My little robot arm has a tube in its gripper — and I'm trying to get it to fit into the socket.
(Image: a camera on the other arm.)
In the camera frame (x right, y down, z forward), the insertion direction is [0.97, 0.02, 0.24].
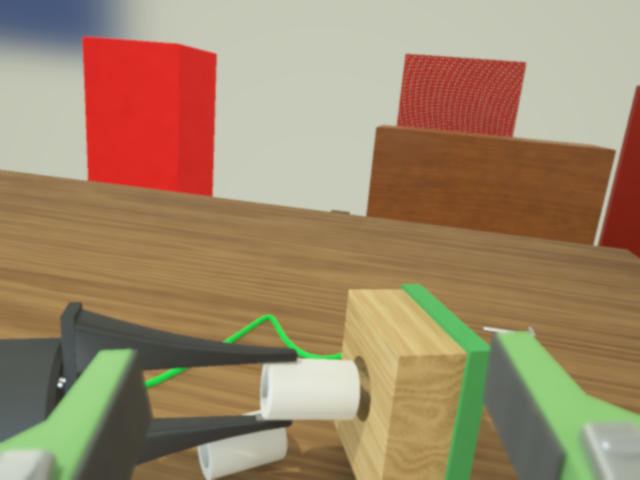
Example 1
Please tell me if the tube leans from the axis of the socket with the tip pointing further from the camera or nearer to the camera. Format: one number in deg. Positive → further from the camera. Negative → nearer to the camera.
2
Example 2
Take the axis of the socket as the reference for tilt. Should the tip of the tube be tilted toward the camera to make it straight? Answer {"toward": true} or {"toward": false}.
{"toward": true}
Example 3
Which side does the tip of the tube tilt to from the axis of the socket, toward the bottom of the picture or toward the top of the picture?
Down
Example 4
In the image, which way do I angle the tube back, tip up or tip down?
Tip up
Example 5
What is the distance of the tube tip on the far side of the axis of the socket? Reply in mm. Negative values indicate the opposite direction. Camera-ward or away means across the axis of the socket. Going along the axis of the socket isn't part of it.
-1.3
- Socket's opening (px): (360, 388)
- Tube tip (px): (349, 389)
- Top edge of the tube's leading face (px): (349, 360)
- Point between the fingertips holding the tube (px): (294, 387)
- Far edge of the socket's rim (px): (351, 388)
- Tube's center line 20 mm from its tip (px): (313, 388)
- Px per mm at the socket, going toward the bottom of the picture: 1.9
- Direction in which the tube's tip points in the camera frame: [0.96, 0.10, 0.26]
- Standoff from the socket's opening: 6.3 mm
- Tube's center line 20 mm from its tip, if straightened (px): (313, 391)
